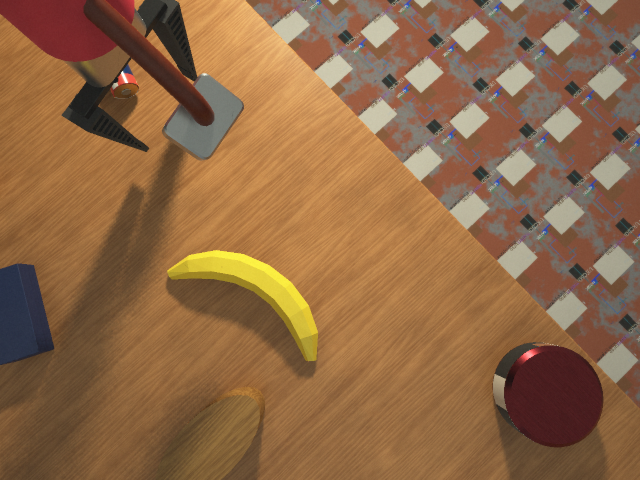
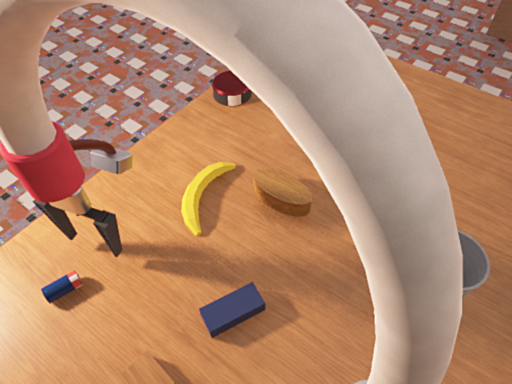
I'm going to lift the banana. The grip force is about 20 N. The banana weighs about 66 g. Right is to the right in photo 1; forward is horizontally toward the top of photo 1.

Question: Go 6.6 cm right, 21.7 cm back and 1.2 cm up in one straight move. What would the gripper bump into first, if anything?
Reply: Nothing
